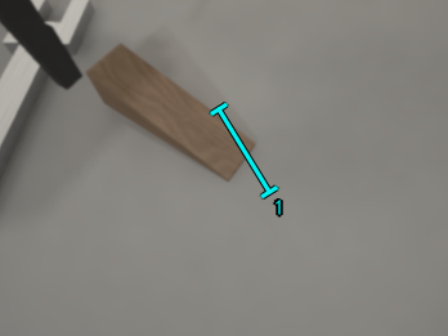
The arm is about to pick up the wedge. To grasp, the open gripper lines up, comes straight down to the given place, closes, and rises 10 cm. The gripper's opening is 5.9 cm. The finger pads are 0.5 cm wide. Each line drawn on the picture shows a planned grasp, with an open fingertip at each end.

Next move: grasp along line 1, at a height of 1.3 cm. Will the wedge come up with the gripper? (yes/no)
no
